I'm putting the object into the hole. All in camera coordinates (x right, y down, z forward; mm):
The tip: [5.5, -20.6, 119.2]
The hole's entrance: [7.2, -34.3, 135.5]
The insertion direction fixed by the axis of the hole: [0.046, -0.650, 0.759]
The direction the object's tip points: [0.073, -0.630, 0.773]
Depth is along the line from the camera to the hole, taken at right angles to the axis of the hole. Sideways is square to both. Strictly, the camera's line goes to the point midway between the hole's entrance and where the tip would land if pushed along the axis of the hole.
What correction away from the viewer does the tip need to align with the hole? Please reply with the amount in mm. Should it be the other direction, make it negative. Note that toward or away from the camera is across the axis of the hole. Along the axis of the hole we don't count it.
0.3
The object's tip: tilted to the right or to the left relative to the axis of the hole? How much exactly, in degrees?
Right, 2°
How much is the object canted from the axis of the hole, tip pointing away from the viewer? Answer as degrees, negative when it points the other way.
1
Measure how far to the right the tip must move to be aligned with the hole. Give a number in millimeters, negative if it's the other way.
0.7
